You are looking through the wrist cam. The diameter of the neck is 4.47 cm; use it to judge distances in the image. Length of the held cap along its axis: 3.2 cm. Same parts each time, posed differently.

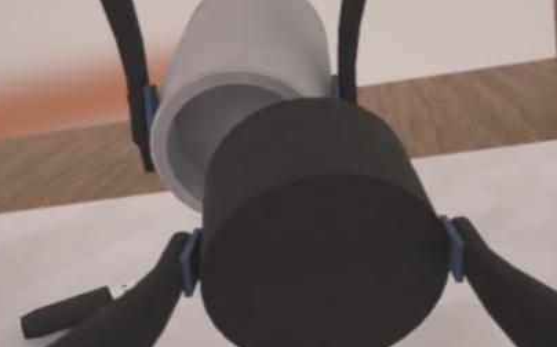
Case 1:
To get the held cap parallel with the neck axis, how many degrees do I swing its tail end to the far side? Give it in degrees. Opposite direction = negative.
-0.2
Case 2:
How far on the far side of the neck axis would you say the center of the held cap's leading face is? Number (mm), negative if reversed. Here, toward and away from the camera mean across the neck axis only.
3.7

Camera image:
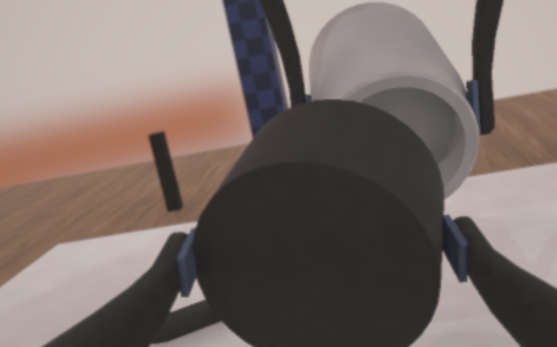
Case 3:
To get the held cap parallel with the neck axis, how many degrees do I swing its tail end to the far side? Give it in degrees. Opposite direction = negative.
3.2
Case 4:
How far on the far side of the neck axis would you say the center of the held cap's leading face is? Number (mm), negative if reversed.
-5.5
